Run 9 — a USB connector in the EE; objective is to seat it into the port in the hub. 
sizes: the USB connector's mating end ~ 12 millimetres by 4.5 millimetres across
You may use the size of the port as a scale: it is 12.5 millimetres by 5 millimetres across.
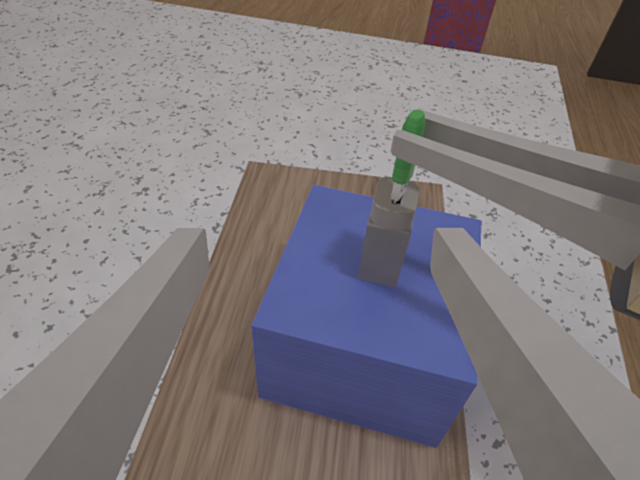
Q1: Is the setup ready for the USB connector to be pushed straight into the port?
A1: No. Tilt the USB connector's tail end 5 degrees to the near side, pivoting on its leading end. Turn it 16 degrees counterclockwise, as seen from its tail end. Then guide it straight in.
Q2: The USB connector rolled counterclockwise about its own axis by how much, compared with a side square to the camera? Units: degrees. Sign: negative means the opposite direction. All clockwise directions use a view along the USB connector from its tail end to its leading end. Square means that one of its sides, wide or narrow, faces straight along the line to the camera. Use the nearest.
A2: -16
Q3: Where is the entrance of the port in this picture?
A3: (397, 197)
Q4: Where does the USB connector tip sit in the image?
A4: (398, 195)
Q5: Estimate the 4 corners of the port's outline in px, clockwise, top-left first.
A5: (394, 189), (403, 191), (400, 204), (391, 203)
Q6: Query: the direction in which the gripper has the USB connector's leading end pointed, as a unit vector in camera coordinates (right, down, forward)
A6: [-0.07, 0.75, 0.66]
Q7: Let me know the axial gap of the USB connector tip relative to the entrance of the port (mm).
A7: 1.5 mm
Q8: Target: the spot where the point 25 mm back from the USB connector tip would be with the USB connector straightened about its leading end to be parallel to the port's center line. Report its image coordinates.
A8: (406, 159)
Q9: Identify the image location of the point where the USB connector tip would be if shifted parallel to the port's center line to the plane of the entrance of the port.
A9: (397, 197)
